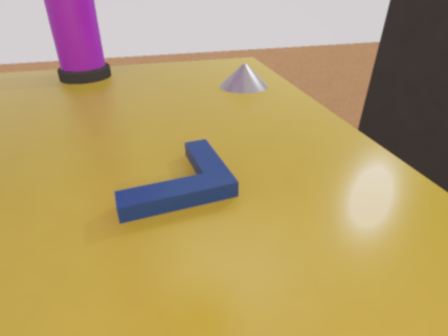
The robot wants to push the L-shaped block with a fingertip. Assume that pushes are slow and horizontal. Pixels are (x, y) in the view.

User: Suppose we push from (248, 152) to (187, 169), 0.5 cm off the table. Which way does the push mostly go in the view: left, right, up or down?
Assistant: left

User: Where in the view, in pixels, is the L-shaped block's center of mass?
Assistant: (189, 179)

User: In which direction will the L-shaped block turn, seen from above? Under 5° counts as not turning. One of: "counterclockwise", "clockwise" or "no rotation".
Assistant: counterclockwise
